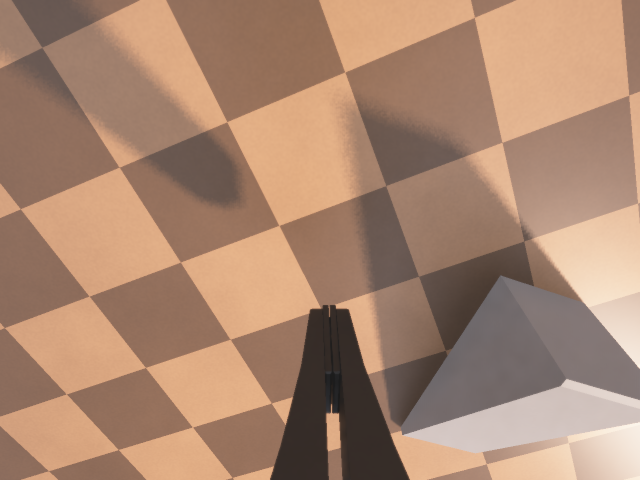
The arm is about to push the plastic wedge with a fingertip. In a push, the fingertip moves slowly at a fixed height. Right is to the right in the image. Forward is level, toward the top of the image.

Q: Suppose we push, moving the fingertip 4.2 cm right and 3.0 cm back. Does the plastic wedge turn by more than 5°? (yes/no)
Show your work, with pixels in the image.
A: The push goes from (328, 324) to (494, 416).
In the image, it goes mostly right.
The center of mass is at (516, 381). Projected to the push's height, it's at (528, 404).
The push's line passes below the center of mass.
Pushing right, below the center of mass, turns it counterclockwise.
Answer: yes

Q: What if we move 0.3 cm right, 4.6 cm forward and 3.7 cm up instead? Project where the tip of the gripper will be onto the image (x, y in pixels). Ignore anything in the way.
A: (372, 198)

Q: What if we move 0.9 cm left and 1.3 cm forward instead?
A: (285, 273)

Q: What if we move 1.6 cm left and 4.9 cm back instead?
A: (266, 468)

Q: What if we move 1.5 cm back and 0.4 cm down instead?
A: (327, 362)

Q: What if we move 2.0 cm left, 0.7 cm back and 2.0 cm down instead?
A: (248, 298)

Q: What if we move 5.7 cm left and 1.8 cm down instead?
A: (97, 280)
